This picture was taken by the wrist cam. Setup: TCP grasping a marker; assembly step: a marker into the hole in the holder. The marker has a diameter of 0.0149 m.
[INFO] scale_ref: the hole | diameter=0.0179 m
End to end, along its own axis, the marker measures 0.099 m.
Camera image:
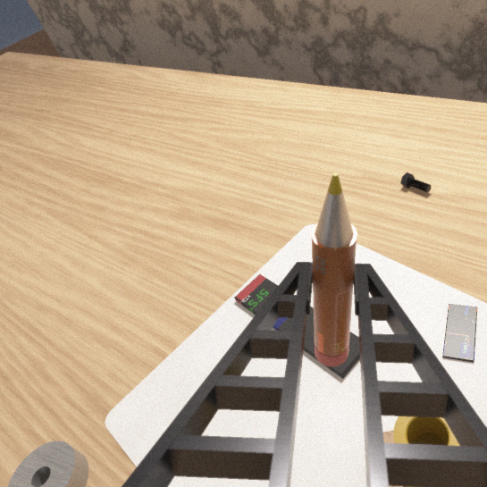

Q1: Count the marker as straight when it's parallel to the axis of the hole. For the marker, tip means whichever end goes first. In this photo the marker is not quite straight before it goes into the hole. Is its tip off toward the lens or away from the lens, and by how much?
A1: Away from the lens, 2.4°
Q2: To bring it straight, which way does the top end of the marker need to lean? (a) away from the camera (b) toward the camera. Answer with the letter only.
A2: a
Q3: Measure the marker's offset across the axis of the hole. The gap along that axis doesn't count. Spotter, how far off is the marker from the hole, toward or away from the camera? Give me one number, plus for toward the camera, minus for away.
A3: -29.0 mm
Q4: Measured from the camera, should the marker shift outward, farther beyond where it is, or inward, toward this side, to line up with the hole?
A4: Inward
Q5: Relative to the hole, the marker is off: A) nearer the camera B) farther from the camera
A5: B
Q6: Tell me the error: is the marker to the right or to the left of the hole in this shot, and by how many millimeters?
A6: To the left, 31.9 millimeters
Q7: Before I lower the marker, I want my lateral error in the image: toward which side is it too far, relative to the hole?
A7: The left.
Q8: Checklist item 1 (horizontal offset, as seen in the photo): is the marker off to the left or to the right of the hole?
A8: Left
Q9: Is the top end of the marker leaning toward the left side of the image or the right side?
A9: Right side
